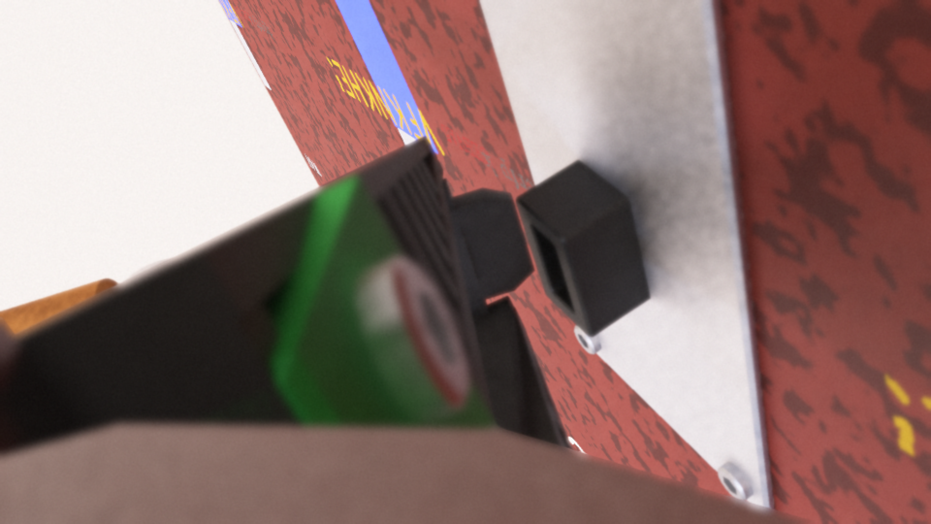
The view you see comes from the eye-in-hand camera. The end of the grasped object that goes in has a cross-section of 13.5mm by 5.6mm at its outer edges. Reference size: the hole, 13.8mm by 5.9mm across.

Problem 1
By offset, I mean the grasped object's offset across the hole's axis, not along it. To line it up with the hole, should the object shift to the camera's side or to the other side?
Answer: the other side
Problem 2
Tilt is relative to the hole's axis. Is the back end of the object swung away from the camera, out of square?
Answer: Yes
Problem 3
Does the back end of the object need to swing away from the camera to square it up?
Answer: No
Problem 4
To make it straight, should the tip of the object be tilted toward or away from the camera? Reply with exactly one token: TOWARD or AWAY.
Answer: AWAY
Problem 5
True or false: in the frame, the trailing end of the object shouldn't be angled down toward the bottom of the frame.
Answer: False
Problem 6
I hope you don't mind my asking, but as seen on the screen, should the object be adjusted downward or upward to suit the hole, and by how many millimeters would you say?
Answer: Downward, 6.5 mm
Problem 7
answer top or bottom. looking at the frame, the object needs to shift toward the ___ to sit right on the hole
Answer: bottom
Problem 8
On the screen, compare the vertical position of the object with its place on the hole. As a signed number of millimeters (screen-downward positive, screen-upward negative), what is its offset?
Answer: -6.5 mm
